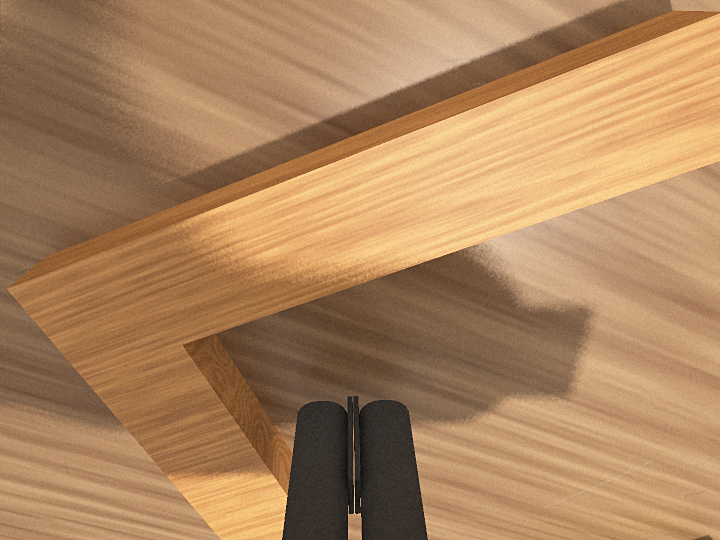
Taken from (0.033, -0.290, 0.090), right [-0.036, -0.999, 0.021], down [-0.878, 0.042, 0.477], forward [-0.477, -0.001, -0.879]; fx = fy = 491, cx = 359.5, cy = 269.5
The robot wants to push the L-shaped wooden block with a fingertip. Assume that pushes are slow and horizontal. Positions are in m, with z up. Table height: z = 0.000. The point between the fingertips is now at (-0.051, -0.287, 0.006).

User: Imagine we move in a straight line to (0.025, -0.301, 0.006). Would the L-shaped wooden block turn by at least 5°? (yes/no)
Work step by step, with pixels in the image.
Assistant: The push goes from (353, 412) to (422, 57).
In the image, it goes mostly up.
The center of mass is at (295, 306).
The push's line passes right of the center of mass.
Pushing up, right of the center of mass, turns it counterclockwise.
Answer: yes

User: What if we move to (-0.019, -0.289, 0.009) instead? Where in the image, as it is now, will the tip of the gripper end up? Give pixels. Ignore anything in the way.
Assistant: (355, 302)
